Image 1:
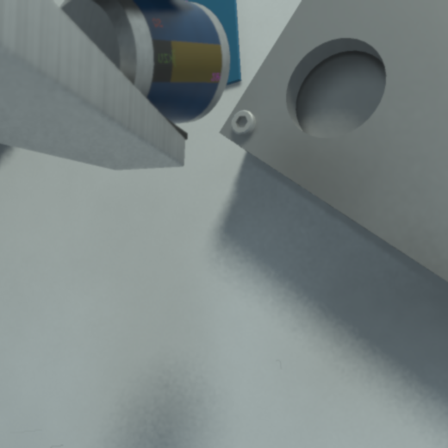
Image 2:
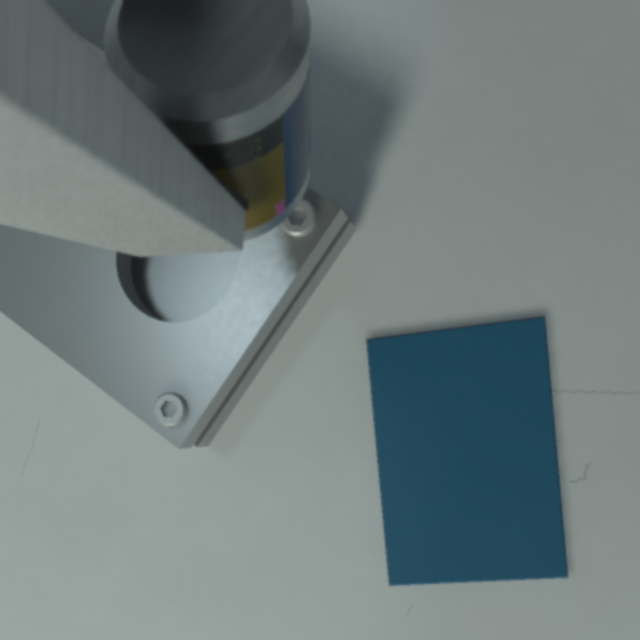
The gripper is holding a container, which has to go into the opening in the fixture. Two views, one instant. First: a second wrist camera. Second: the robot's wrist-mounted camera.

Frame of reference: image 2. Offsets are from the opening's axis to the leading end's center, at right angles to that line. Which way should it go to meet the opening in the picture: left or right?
Left

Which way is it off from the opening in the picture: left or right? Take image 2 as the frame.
Right

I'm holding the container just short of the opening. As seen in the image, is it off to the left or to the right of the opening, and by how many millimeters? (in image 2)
To the right, 21.1 mm

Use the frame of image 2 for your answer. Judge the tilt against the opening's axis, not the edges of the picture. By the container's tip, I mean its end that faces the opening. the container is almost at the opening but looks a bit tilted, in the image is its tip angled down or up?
its tip is angled down.

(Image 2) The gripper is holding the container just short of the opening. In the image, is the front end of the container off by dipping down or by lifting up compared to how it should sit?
down

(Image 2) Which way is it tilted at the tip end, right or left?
left

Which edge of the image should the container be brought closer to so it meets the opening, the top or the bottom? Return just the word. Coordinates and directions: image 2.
bottom

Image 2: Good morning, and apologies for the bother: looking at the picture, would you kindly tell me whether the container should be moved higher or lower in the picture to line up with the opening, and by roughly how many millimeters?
Lower, by 4.2 mm

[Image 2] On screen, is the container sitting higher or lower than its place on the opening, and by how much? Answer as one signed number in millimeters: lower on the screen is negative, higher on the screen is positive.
+4.2 mm
